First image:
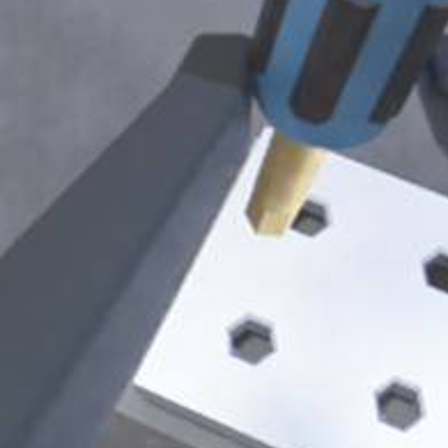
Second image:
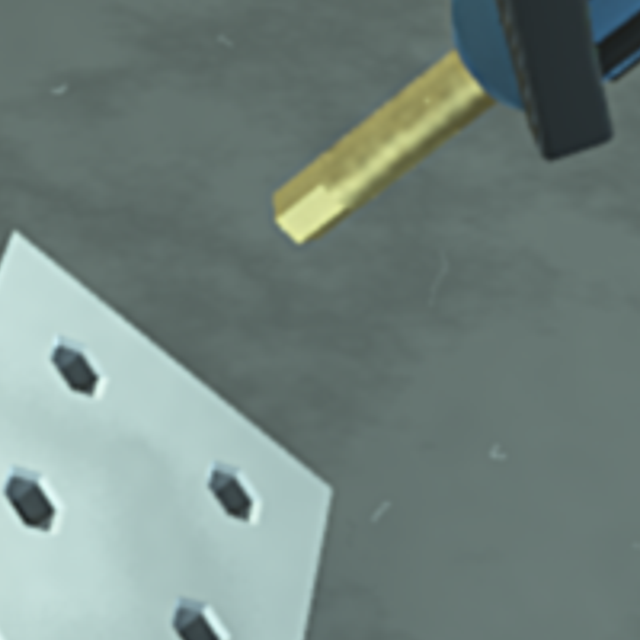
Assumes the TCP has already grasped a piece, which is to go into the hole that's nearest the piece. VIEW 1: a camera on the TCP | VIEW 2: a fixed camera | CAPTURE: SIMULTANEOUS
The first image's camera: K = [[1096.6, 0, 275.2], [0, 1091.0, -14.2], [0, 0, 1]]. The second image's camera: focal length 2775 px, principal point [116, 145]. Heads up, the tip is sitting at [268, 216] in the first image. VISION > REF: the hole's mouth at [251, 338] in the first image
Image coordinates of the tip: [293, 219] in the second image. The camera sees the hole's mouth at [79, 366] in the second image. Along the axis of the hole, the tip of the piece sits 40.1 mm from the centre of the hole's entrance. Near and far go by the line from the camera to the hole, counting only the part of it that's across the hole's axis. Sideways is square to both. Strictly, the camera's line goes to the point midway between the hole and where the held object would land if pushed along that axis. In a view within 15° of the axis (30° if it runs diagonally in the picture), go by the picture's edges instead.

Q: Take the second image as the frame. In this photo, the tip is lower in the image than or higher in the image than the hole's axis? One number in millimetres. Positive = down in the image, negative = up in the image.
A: 4.1

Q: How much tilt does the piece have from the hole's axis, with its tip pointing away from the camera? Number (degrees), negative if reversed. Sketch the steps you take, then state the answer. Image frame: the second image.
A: If it were straight, the piece would be seen about 62° from end-on
It's seen about 55° from end-on
Its back end leans 62 - 55 = 7° toward the camera, so its tip points away from the camera
Final answer: 7

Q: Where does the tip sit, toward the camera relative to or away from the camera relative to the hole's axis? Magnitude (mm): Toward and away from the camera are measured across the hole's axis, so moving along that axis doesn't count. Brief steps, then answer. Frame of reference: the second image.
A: The second image: tip at [293, 219], hole at [79, 366]
The first image: tip at [268, 216], hole at [251, 338]
Let g be the gap along the axis, d the offset away from the second image's camera, and s the offset downward in the second image
s ≈ 4.1 mm
In the second image it looks 35.0 mm out along the axis: 0.83 g + 0.55 d = 35.0
In the first image it looks 0.1 mm across the axis (right is positive): -0.83 d + 0.56 s = 0.1
Solving: g = 40.4 mm, d = 2.6 mm
Final answer: Away, 2.6 mm

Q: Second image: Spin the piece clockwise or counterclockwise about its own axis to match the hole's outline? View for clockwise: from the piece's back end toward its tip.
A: Clockwise

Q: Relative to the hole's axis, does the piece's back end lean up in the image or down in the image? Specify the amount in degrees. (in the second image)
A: Down, 2 deg

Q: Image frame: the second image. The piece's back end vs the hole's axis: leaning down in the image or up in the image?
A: Down
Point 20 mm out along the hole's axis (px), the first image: [257, 294]
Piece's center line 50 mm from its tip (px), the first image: [335, 55]
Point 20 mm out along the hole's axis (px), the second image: [169, 287]
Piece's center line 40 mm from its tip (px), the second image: [497, 59]
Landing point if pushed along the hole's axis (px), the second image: [106, 382]
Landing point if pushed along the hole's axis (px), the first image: [255, 315]

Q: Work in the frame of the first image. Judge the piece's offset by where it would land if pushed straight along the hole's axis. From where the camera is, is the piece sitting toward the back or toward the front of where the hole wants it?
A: back

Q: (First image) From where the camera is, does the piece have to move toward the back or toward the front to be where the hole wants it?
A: front
